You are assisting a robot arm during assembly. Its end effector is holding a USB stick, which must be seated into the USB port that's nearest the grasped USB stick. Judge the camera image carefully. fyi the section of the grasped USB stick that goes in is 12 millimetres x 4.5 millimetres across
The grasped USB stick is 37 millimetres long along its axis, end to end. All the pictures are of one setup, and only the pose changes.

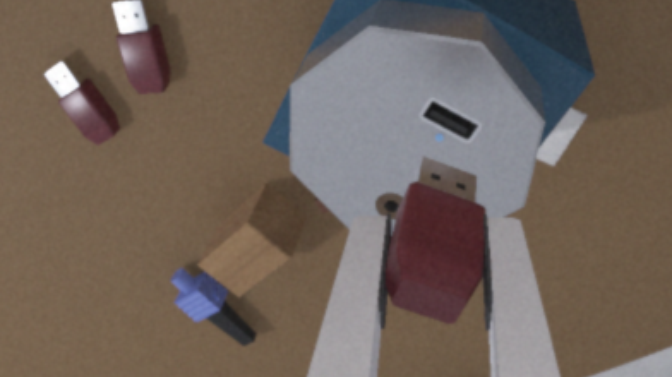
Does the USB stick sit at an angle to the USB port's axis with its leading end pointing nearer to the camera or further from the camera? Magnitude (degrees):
0°
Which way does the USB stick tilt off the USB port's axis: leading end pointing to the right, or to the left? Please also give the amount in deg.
0°
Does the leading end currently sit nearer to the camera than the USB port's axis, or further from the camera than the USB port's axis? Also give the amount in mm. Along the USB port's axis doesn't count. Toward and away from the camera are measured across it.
nearer, 1 mm
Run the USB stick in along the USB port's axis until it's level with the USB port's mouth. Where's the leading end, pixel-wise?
(453, 115)
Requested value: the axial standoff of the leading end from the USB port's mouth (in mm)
23 mm

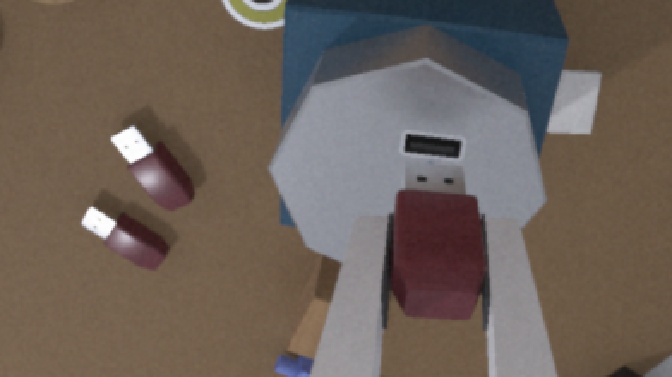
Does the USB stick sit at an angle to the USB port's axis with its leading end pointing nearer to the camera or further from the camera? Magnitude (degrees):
0°
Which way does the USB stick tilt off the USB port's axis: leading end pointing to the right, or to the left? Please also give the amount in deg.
left, 3°
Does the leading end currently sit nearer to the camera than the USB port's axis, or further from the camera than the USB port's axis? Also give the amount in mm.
nearer, 2 mm
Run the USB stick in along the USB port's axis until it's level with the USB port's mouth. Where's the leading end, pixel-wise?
(433, 139)
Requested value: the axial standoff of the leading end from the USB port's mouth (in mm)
12 mm

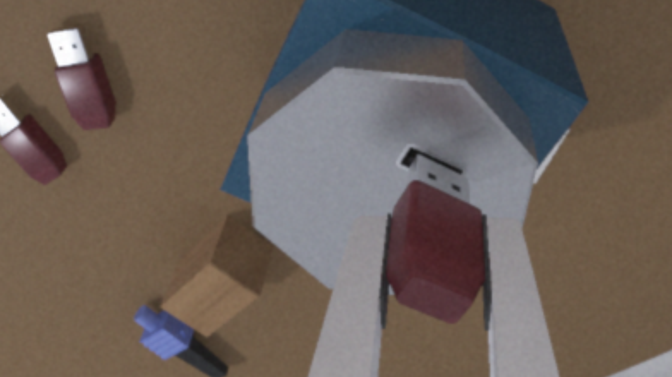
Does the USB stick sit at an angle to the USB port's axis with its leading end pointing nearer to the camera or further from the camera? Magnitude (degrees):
further, 3°
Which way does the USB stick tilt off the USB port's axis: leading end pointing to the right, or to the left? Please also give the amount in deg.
right, 1°
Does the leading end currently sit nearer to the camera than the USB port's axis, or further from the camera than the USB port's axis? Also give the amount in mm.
0 mm
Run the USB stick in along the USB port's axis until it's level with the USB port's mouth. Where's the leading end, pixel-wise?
(438, 168)
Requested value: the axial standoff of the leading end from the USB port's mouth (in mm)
2 mm

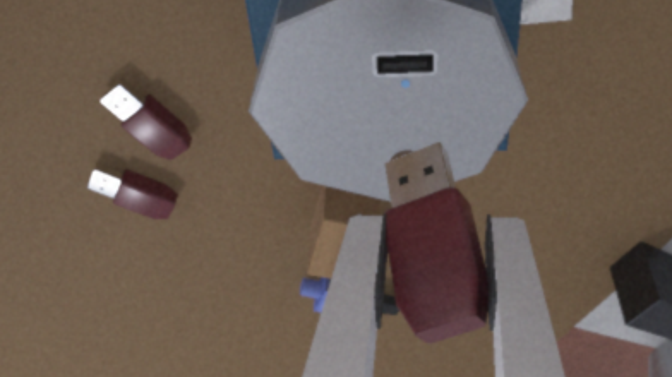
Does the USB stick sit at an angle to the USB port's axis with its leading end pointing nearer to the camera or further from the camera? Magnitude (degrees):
nearer, 11°
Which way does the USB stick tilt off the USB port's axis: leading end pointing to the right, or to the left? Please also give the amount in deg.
left, 6°
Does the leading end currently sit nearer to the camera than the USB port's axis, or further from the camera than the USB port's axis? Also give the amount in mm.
further, 5 mm
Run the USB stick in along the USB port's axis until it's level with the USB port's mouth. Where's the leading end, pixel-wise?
(410, 82)
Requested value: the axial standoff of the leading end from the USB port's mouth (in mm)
24 mm

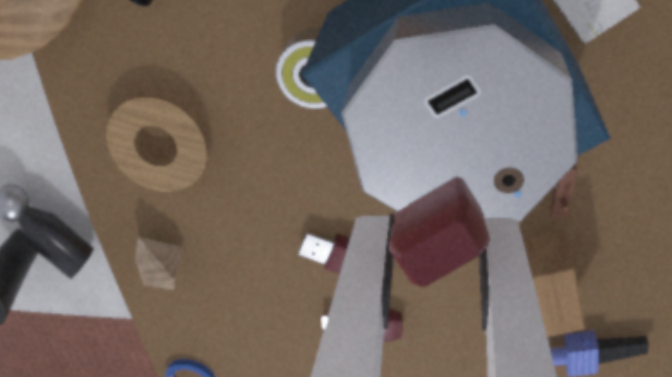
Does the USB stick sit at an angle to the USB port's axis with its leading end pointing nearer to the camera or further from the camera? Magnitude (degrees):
further, 20°
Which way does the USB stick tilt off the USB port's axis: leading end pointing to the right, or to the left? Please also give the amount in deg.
left, 1°
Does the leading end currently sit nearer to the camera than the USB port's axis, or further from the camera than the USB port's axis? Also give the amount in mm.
further, 4 mm
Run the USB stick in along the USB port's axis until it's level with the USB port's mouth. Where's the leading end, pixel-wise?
(438, 109)
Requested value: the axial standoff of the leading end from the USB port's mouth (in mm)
40 mm

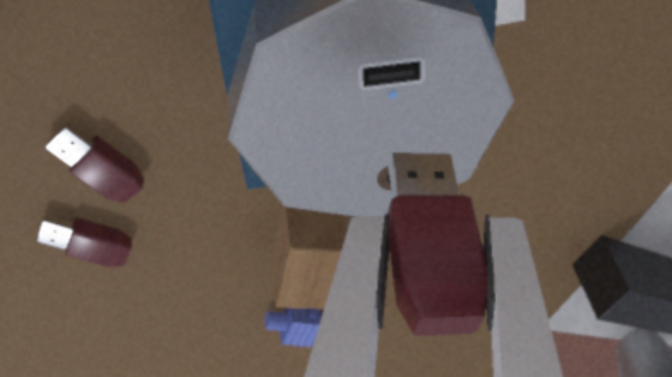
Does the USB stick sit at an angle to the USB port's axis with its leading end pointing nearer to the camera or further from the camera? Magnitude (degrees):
nearer, 7°
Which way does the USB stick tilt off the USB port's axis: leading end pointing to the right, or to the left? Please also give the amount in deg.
right, 6°
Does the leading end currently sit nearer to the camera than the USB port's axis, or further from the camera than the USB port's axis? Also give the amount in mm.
further, 9 mm
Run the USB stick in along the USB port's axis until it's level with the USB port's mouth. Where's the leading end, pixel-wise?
(401, 104)
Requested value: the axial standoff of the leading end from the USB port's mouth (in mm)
19 mm

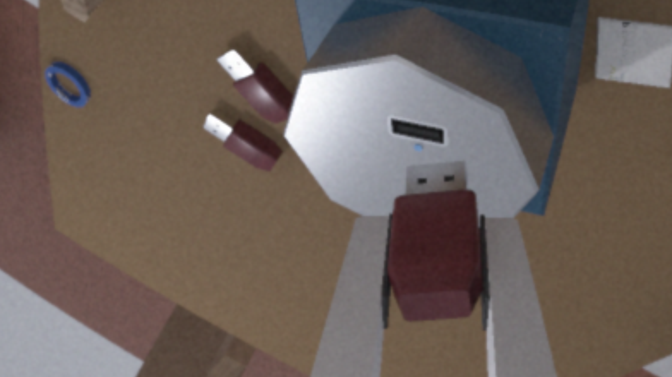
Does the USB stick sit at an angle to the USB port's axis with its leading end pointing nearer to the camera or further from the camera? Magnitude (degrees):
further, 18°
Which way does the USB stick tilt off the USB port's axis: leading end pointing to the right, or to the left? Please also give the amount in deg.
left, 12°
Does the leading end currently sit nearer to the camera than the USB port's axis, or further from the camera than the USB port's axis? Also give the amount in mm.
nearer, 7 mm
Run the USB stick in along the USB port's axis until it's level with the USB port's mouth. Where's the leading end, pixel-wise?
(456, 124)
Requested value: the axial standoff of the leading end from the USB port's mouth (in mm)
14 mm

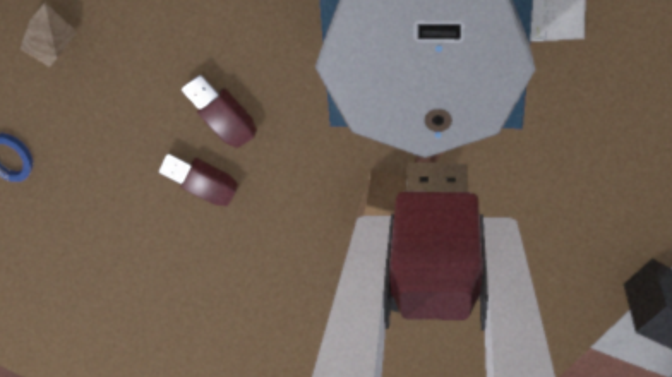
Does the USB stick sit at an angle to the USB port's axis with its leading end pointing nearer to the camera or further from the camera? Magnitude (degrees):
0°
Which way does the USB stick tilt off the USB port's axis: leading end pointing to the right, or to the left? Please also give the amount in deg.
0°
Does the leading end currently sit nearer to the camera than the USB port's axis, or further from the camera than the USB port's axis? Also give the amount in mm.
0 mm
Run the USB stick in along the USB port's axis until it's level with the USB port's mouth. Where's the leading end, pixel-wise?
(439, 31)
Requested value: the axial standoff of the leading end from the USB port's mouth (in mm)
66 mm
